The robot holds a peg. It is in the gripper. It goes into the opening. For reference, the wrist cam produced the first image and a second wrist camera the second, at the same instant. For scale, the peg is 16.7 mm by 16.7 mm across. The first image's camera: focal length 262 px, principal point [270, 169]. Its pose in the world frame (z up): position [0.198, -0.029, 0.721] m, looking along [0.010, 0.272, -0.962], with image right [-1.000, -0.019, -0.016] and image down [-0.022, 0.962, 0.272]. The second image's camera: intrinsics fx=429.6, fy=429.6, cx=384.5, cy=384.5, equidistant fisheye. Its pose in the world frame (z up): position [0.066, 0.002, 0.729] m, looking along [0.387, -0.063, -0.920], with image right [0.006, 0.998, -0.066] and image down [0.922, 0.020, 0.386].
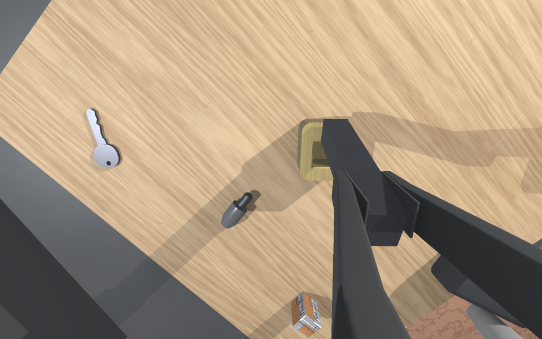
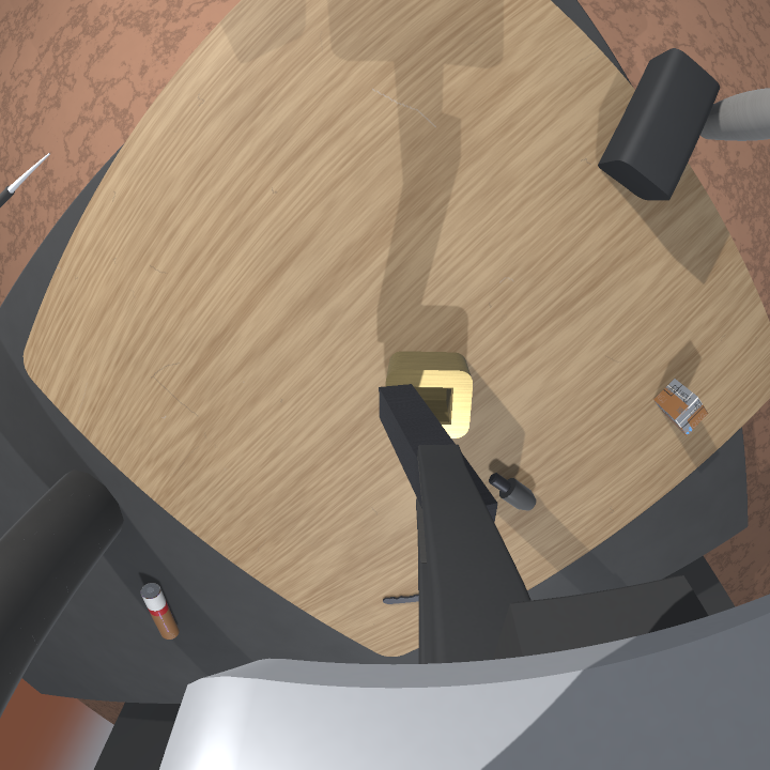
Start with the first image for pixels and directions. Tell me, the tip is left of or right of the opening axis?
Right
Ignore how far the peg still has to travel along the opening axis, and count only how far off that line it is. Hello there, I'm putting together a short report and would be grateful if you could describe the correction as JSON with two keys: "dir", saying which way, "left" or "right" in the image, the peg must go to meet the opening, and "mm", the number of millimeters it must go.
{"dir": "left", "mm": 4.0}
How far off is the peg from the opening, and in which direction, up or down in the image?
18.4 mm up
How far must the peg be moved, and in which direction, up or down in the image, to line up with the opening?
18.4 mm down
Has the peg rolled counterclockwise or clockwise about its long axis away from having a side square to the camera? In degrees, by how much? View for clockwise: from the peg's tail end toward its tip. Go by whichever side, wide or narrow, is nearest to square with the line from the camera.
30° clockwise
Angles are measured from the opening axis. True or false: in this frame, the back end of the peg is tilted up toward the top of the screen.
False
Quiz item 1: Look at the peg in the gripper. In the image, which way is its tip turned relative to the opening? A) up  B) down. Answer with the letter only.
A
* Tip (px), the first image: [333, 130]
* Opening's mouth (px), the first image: [326, 154]
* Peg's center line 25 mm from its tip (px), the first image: [341, 146]
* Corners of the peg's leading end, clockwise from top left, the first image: [323, 118], [347, 119], [343, 141], [320, 140]
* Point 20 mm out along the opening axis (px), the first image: [331, 161]
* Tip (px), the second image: [395, 400]
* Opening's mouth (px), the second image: [431, 406]
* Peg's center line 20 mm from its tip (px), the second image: [405, 418]
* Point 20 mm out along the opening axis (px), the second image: [433, 424]
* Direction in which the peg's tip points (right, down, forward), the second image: [-0.22, -0.37, 0.90]
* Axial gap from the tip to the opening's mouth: 2.5 mm
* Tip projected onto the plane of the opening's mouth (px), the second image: [395, 398]
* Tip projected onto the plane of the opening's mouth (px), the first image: [333, 129]
